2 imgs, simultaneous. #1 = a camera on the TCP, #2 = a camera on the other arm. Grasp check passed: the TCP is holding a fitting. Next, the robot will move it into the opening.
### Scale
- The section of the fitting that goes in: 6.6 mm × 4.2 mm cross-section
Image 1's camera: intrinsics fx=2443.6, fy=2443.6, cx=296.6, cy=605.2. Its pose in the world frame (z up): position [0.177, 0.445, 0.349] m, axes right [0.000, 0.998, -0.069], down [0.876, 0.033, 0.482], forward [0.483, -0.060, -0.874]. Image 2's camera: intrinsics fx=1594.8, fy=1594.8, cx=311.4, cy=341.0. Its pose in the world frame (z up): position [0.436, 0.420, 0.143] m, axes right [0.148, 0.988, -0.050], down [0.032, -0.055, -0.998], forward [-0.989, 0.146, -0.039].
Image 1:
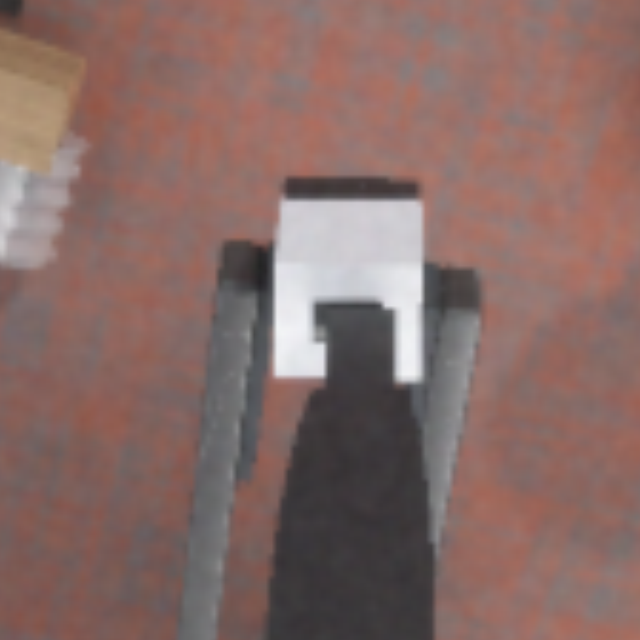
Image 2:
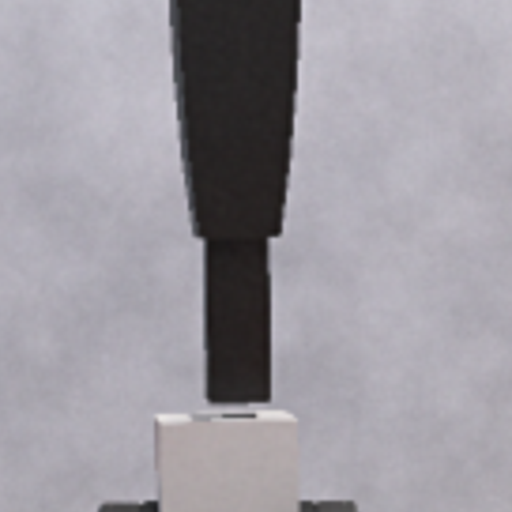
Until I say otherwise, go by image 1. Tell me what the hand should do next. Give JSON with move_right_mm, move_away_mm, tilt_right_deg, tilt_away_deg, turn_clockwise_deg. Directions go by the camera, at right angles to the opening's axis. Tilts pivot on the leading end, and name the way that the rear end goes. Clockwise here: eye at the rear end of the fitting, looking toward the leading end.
{"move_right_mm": -1.5, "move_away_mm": 0.3, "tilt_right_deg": 0, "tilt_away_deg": -6, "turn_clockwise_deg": 1}
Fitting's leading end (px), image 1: (363, 326)
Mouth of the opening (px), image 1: (347, 322)
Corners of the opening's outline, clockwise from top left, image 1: (311, 300), (383, 301), (382, 344), (311, 343)
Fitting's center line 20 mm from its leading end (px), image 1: (359, 433)
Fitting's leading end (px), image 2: (237, 400)
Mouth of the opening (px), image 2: (223, 416)
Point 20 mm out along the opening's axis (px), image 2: (219, 228)
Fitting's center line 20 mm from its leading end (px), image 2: (235, 212)
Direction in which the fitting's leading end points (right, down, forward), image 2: [0.00, 0.99, 0.14]
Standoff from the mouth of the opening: 0.002 m
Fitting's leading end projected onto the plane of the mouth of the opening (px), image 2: (238, 416)
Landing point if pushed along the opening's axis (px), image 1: (363, 319)

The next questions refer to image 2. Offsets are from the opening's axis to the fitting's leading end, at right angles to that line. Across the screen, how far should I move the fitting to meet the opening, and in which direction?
2 mm to the left

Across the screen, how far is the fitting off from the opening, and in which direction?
2 mm to the right
